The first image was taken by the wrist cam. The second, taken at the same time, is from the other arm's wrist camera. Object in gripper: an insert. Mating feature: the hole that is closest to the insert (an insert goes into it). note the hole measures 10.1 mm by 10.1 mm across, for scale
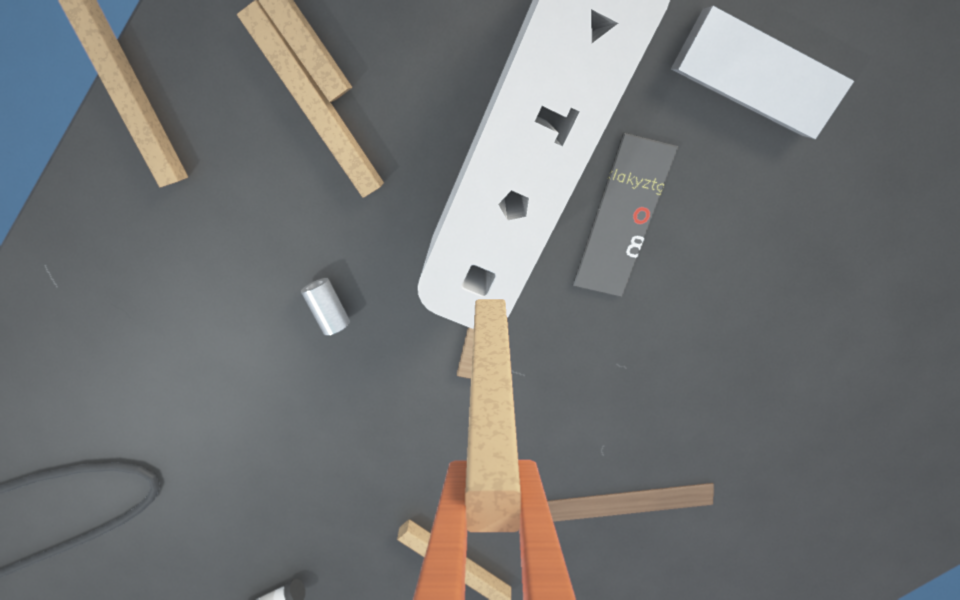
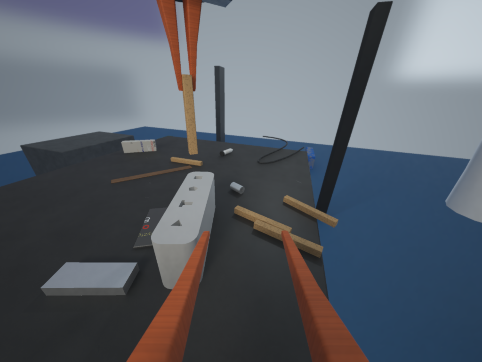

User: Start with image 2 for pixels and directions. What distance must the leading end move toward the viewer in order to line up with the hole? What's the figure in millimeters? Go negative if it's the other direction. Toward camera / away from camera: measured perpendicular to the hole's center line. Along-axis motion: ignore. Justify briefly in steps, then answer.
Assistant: Image 2: leading end at x=193, y=153, hole at x=198, y=177
Image 1: leading end at x=490, y=313, hole at x=478, y=280
Let g be the gap along the axis, d the offset away from image 2's camera, and s the offset to the right in image 2
s ≈ -3.4 mm
In image 2 it looks 29.9 mm out along the axis: 0.91 g + 0.42 d = 29.9
In image 1 it looks 9.8 mm out along the axis: 0.37 g + 0.92 d - 0.14 s = 9.8
Solving: g = 34.6 mm, d = -3.8 mm
Answer: -3.8
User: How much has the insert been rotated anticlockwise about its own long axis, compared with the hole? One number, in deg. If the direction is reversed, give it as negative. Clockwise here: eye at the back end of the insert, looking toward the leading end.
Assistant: 25
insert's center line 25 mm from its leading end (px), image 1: x=490, y=352
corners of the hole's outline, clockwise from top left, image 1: x=471, y=263, x=496, y=274, x=485, y=297, x=460, y=287
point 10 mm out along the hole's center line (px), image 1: x=478, y=291
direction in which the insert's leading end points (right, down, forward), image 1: [0.01, -0.41, 0.91]
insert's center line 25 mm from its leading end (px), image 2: x=191, y=132
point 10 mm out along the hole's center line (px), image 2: x=197, y=170
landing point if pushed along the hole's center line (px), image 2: x=195, y=178
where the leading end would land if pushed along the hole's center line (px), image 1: x=489, y=272
